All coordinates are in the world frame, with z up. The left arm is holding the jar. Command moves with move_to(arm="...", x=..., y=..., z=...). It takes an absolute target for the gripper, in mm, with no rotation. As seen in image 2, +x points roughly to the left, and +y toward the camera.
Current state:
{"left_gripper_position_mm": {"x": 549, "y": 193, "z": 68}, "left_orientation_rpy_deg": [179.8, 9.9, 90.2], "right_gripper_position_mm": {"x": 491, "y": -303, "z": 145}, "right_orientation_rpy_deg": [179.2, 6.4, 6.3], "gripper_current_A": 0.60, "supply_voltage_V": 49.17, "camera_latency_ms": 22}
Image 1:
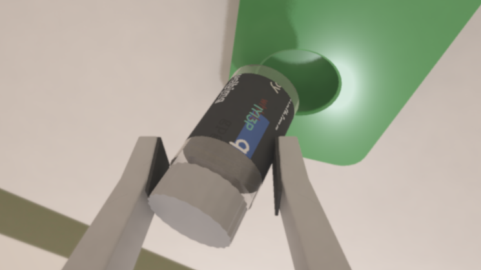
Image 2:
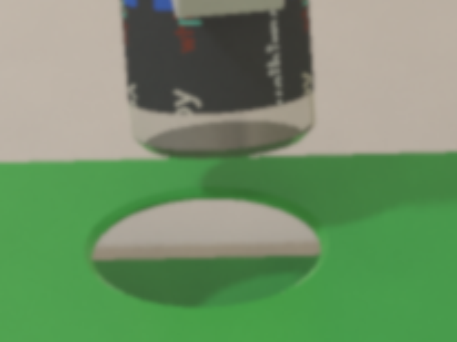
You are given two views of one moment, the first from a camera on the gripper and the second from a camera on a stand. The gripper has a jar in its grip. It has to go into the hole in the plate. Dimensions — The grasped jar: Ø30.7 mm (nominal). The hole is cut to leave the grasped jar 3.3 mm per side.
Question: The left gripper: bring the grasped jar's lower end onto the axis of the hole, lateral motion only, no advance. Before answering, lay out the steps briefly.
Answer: Now at {"x": 549, "y": 193, "z": 68}
Move by {"x": 5, "y": 13, "z": 0}
x: 549 + 5 = 554
y: 193 + 13 = 206
z: 68 + 0 = 68
Final answer: move_to(arm="left", x=554, y=206, z=68)

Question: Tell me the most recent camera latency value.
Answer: 22 ms
